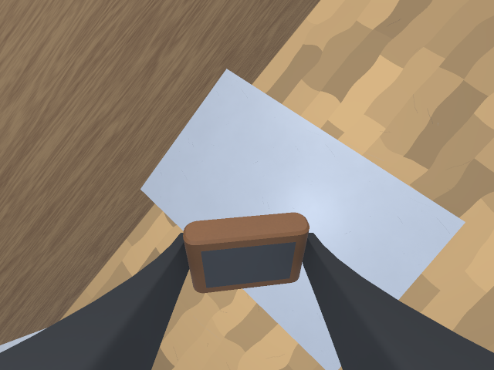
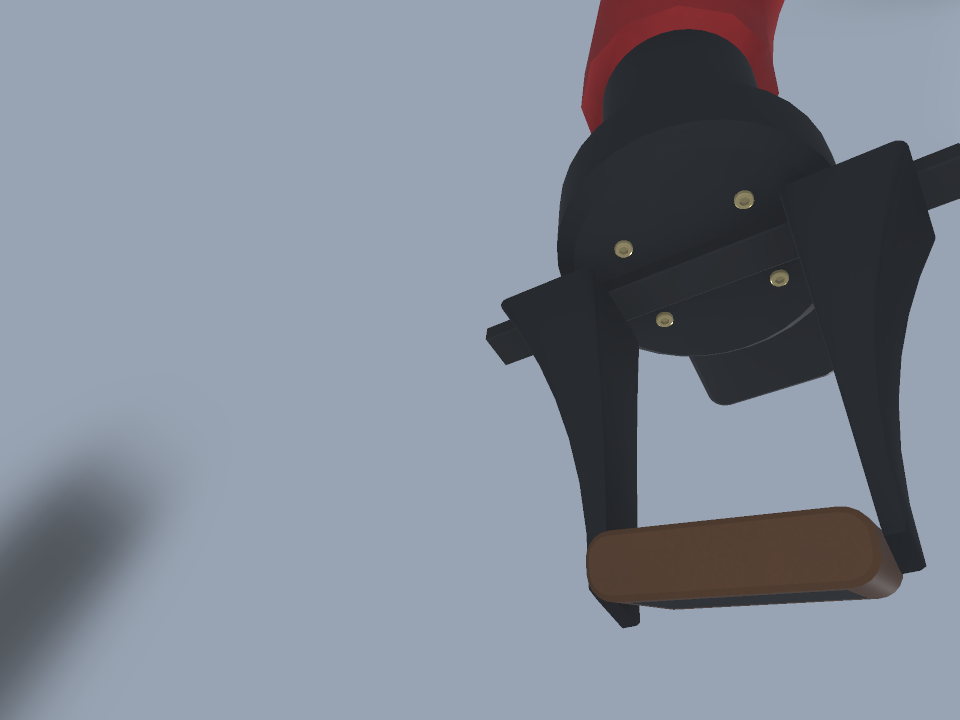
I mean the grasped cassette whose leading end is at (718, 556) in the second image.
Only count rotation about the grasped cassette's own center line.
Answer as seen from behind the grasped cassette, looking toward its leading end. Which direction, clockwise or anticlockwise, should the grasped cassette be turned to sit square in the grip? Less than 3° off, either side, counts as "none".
clockwise

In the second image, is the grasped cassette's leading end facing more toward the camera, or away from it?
toward

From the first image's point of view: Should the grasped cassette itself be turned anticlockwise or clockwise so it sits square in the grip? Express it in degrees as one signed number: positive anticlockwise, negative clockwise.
-8

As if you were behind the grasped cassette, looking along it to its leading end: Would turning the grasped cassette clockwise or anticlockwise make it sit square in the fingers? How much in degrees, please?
8° clockwise

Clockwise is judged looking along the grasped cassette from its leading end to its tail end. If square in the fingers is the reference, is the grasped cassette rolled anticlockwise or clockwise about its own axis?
clockwise
